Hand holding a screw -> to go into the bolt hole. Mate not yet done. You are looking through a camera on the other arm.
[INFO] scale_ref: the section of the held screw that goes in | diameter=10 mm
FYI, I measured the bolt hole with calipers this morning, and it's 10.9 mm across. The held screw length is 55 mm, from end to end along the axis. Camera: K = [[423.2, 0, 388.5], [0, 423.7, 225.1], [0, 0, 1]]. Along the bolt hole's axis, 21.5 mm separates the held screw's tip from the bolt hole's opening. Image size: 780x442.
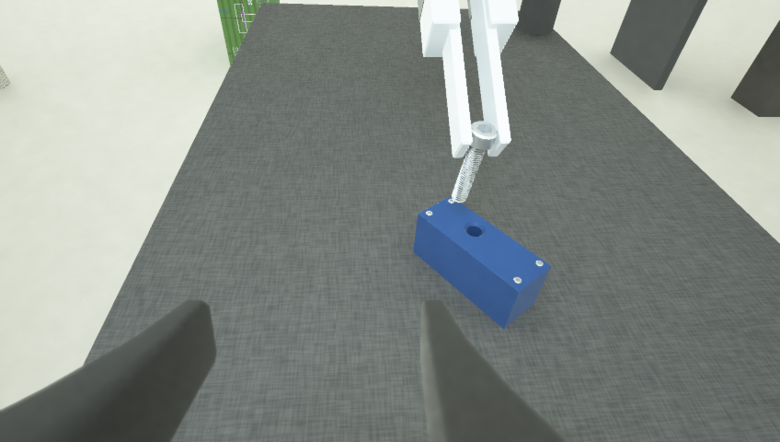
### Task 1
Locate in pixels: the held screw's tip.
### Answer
(458, 197)
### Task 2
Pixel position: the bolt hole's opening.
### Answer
(474, 229)
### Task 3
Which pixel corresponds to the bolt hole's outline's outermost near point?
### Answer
(473, 234)
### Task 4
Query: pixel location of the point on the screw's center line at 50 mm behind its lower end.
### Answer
(482, 135)
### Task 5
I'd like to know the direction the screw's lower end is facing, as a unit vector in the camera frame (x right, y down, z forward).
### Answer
[-0.13, 0.64, 0.76]
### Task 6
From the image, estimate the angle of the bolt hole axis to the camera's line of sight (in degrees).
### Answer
49°
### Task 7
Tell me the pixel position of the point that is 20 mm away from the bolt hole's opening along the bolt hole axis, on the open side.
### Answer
(480, 206)
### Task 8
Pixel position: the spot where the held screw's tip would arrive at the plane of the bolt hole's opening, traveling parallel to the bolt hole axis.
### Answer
(453, 222)
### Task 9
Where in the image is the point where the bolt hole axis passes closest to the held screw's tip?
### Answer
(481, 204)
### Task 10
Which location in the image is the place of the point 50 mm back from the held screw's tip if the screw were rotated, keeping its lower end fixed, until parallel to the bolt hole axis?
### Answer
(472, 128)
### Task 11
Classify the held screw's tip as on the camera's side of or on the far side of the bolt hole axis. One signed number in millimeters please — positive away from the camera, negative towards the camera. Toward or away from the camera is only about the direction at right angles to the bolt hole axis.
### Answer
2.1
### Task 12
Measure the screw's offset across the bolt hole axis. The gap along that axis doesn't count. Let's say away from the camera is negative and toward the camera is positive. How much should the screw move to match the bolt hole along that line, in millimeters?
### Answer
+2.1 mm
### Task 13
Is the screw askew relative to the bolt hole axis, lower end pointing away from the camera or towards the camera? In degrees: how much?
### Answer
away, 6°
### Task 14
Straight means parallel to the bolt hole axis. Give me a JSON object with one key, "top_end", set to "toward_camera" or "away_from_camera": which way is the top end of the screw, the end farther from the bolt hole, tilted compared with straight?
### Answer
{"top_end": "toward_camera"}
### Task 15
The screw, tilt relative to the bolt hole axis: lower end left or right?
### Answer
left
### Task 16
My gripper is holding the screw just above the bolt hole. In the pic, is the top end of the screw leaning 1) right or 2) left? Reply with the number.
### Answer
1
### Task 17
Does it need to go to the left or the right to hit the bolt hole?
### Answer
right
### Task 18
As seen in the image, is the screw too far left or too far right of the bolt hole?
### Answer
Too far left
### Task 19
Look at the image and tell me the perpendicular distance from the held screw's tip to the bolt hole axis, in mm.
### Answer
14.9 mm
